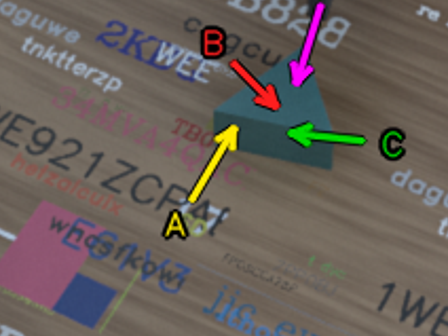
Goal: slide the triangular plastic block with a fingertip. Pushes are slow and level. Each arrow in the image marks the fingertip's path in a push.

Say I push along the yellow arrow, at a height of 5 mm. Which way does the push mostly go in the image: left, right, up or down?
up

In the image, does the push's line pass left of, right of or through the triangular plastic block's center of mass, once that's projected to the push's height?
Left of it

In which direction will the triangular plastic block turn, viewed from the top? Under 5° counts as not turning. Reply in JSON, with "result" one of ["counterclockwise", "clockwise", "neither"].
{"result": "clockwise"}
